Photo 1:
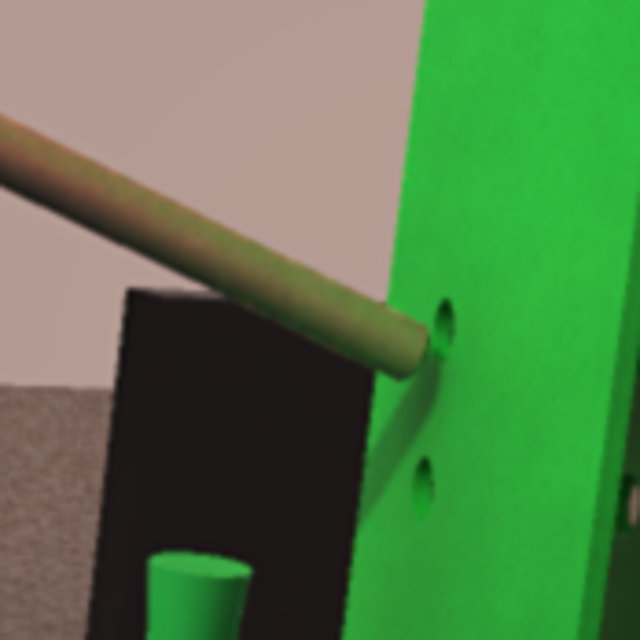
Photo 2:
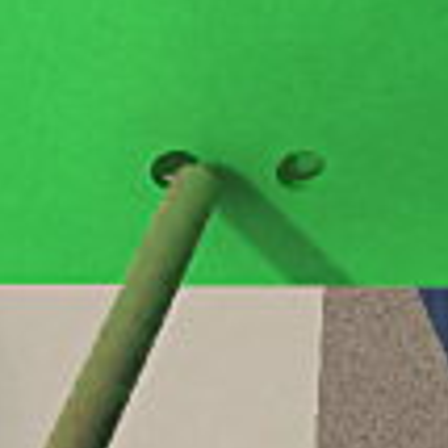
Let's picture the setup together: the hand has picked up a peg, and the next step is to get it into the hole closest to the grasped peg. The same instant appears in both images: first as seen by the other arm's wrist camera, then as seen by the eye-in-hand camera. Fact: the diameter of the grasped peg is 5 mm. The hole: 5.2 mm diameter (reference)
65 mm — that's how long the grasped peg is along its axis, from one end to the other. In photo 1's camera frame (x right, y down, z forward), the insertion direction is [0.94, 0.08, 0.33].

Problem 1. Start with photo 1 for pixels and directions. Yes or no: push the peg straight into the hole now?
No. Swing the peg's back end 20 degrees down in the image and 2 degrees farther from the camera, pivoting on its tip. Shift the peg 0.002 m up in the image. Then guide it straight in.
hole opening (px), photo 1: x=443, y=331
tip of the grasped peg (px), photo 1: x=416, y=356
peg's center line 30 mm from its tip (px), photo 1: x=78, y=189
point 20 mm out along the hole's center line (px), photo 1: x=197, y=307
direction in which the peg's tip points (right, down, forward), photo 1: [0.84, 0.41, 0.35]
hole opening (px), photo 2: x=176, y=170
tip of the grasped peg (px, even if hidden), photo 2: x=198, y=182
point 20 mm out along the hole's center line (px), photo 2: x=187, y=310
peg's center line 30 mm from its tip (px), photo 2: x=102, y=390
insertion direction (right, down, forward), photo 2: [0.00, -0.57, 0.82]
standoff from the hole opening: 0.002 m
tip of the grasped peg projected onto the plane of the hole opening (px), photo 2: x=197, y=169
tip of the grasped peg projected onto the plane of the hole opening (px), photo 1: x=440, y=358
